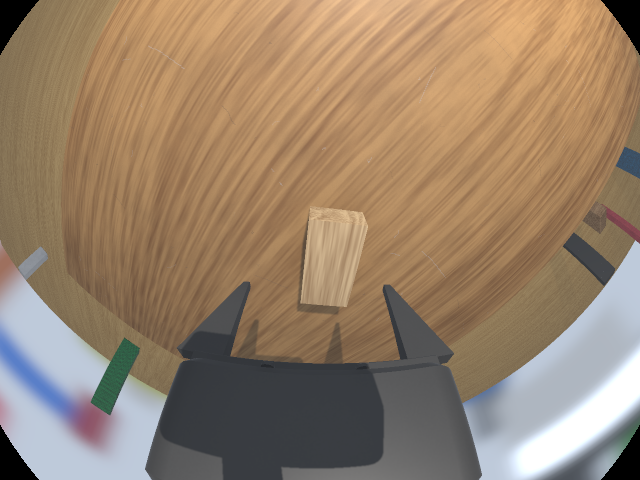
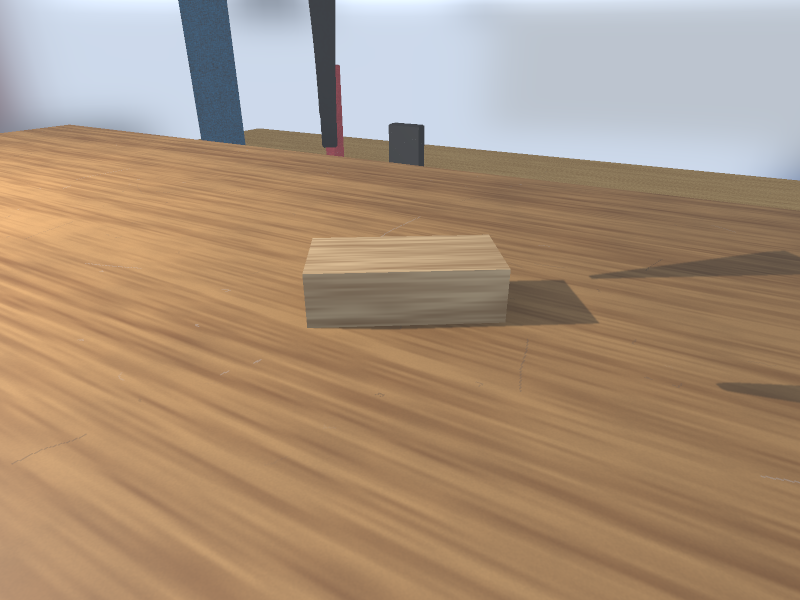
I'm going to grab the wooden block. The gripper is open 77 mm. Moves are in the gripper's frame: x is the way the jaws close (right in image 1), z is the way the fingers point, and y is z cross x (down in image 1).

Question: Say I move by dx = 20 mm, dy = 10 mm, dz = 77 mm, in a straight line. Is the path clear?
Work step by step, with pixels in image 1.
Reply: Path of the gripper's tip: [316, 286] to [341, 236]
Height above the table: 84 mm to 7 mm
Nothing is in the way.
Answer: Yes.
